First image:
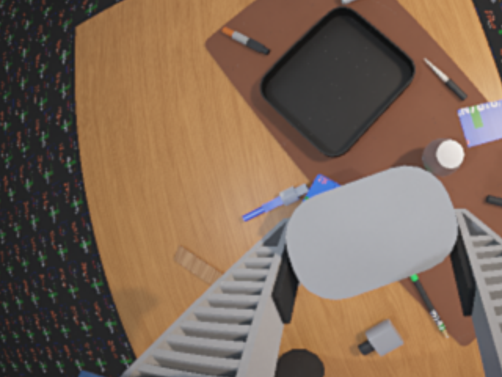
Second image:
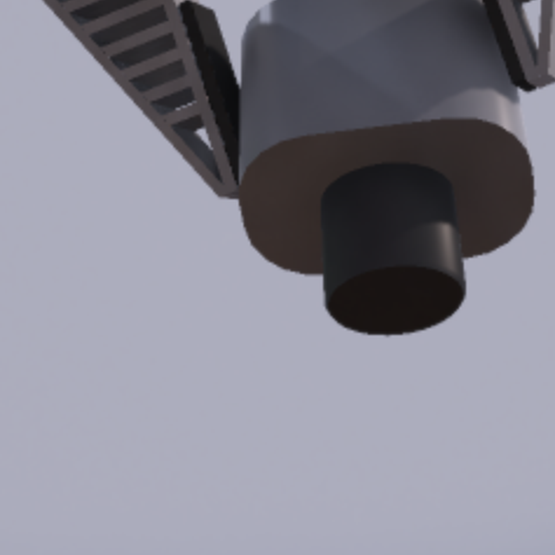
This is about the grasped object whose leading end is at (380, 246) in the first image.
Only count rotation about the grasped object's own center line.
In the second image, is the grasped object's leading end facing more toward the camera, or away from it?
toward
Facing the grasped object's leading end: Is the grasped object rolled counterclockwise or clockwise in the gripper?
clockwise
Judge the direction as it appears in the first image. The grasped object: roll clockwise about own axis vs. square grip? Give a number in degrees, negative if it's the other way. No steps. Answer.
-17
